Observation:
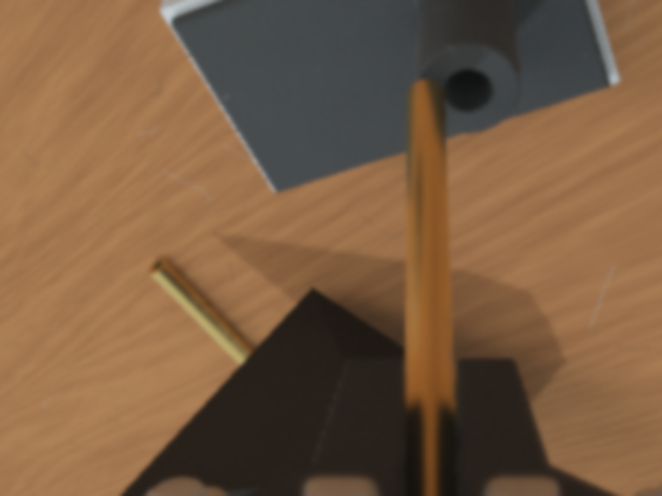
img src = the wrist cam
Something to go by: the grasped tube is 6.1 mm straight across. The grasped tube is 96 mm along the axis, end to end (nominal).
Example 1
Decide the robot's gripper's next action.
Move the grasped tube 0.66 cm to the right. Then push it straight in.

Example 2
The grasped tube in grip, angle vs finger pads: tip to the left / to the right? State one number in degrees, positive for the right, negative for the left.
-1

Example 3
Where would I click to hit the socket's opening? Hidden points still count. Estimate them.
[468, 91]

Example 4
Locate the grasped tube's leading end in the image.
[426, 96]

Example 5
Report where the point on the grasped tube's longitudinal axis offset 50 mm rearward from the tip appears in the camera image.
[429, 330]

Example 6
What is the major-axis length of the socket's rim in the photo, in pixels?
49 px

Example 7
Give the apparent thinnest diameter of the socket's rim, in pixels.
42 px

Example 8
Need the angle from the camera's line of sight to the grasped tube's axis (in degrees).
36°

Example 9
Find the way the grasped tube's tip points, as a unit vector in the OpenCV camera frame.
[-0.01, -0.81, 0.59]

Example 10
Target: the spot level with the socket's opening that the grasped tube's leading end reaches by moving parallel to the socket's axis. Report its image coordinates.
[426, 91]
